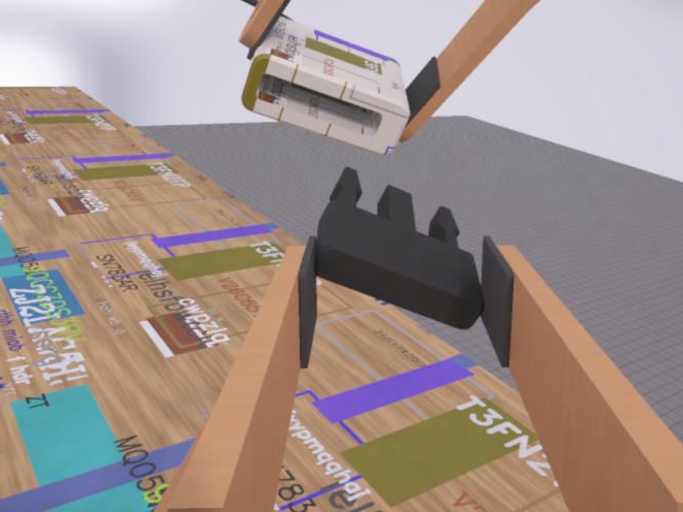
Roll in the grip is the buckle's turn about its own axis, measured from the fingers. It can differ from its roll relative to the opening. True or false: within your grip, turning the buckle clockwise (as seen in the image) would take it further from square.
True
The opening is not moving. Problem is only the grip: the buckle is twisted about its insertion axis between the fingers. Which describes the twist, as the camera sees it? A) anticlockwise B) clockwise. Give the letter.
B
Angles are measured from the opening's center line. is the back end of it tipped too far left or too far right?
left
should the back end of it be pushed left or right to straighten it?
right
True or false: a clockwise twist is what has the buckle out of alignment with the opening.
True
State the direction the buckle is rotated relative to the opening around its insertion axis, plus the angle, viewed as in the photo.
clockwise, 3.9°
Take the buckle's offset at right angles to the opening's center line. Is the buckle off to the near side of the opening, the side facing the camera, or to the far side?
far
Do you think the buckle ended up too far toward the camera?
No
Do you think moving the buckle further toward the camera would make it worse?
No
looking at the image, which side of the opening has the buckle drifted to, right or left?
right
